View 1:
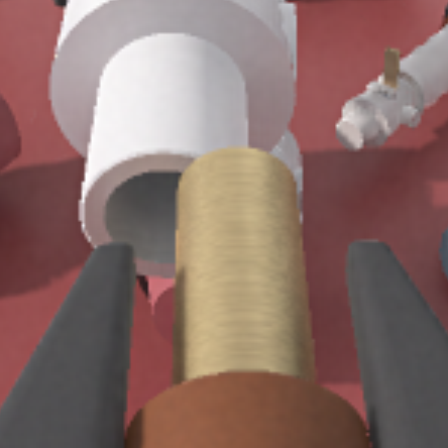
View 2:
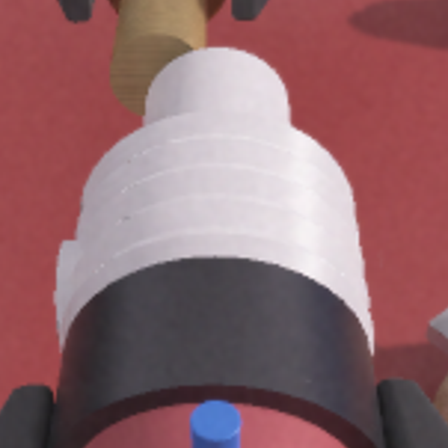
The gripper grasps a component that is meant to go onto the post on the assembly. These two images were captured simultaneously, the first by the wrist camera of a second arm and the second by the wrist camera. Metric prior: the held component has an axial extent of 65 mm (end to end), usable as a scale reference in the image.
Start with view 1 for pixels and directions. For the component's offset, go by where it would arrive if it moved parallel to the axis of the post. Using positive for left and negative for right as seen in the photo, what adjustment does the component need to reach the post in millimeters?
-6.9 mm
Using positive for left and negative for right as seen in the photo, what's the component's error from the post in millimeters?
+6.9 mm
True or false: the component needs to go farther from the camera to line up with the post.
False
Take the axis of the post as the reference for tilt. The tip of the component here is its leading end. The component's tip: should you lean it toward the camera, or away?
away
